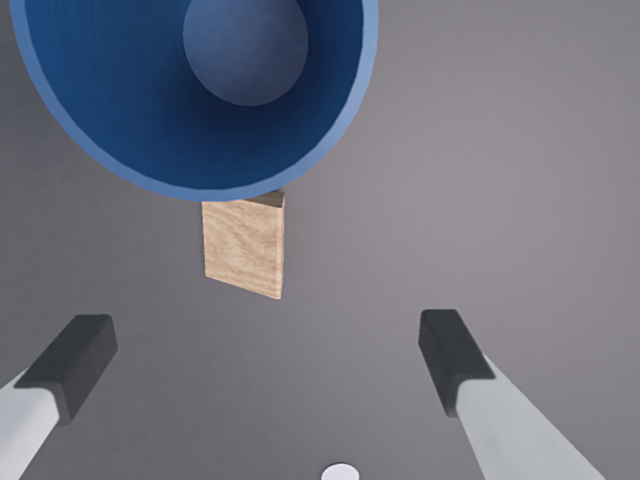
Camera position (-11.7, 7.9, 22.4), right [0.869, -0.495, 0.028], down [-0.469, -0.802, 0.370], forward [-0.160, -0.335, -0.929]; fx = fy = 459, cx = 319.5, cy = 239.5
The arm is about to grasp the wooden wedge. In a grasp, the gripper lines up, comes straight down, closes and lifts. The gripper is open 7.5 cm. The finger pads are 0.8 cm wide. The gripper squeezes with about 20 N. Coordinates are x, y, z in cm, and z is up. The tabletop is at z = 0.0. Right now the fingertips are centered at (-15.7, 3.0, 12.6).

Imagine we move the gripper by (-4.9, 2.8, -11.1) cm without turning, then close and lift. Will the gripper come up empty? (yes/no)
yes
